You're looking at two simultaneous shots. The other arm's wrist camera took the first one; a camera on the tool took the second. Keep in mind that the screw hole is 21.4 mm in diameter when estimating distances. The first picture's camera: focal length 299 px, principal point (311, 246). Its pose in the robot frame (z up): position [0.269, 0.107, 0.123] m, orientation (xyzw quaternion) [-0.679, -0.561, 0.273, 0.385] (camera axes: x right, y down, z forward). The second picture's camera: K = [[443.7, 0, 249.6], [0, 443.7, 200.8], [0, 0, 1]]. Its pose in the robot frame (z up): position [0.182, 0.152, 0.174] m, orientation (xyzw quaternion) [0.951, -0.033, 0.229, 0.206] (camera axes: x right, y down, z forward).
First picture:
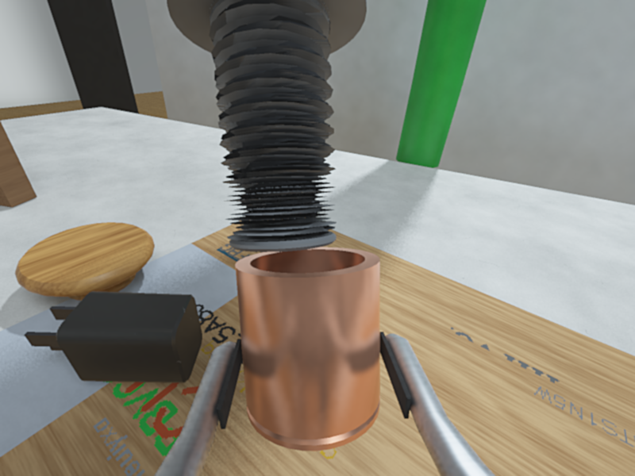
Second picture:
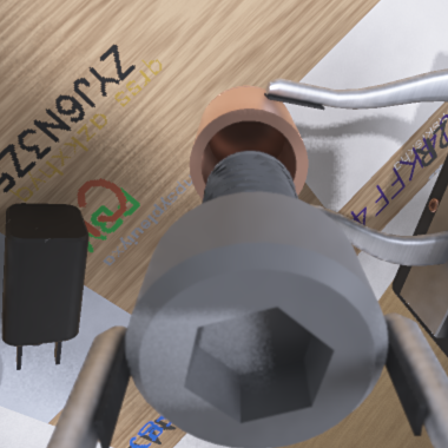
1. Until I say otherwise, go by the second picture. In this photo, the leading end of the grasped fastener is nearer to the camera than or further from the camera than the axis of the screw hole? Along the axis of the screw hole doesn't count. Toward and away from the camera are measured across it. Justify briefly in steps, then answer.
The second picture: leading end at (249, 191), screw hole at (249, 167)
The first picture: leading end at (283, 243), screw hole at (307, 259)
Let g be the gap along the axis, d the offset away from the second picture's camera, and s the offset to the right in the second picture
s ≈ -0.2 mm
In the second picture it looks 5.3 mm out along the axis: 0.34 g + 0.94 d = 5.3
In the first picture it looks 3.0 mm out along the axis: 0.98 g - 0.06 d - 0.19 s = 3.0
Solving: g = 3.3 mm, d = 4.4 mm
So: Further

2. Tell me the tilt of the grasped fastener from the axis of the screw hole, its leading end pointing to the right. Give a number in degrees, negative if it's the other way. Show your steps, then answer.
Leading end at (249, 191)
50 mm back along its center line: (257, 356)
If it were straight, that would be at (260, 355)
The difference has a component of 3.6 px to the left
At about 8.43 px/mm, that's 3.6 / 8.43 = 0.4 mm
Its rear end leans asin(0.4 / 50) = 0° that way
So: 0
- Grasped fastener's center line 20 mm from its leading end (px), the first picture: (277, 128)
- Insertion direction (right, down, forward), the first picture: [0.04, 0.99, 0.16]
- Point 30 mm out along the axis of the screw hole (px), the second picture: (253, 230)
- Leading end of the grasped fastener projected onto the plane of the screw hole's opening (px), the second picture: (249, 185)
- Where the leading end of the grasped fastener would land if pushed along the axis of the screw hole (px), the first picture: (284, 261)
